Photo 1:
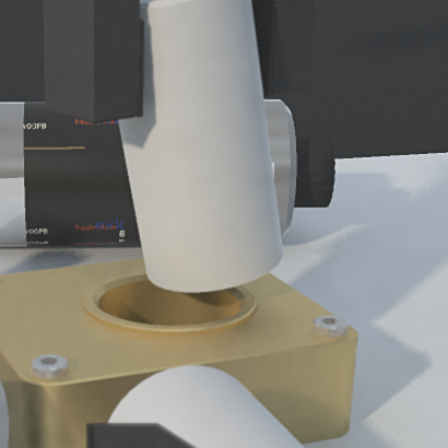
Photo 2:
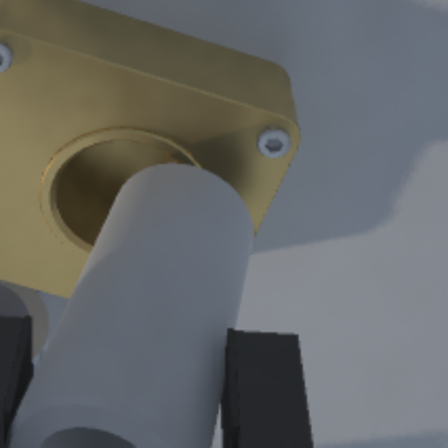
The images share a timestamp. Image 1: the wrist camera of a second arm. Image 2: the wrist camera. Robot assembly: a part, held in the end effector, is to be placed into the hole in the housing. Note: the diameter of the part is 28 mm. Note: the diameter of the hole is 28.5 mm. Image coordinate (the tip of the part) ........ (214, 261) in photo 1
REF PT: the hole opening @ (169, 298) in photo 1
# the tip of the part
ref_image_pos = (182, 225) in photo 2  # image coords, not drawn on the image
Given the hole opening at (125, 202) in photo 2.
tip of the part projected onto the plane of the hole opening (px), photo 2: (182, 206)
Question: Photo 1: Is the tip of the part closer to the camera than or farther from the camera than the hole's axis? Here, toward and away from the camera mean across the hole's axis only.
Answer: farther
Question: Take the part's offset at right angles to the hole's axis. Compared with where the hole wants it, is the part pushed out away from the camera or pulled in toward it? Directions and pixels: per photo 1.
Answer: Pushed out
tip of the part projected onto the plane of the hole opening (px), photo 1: (213, 286)
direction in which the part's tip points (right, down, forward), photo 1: [0.20, 0.86, 0.48]
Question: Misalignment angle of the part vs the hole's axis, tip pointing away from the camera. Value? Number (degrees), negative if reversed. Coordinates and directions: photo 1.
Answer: 5.2
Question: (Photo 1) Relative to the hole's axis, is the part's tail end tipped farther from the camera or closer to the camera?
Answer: closer
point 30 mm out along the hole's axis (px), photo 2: (111, 320)
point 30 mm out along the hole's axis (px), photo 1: (172, 149)
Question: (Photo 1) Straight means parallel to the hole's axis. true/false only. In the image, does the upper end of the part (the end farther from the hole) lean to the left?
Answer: true
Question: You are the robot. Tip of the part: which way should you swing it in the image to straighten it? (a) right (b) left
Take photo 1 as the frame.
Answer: b
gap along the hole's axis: 5.3 mm
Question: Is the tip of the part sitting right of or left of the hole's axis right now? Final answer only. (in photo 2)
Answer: right
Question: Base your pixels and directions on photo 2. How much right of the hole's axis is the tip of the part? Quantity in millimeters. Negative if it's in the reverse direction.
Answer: 11.7
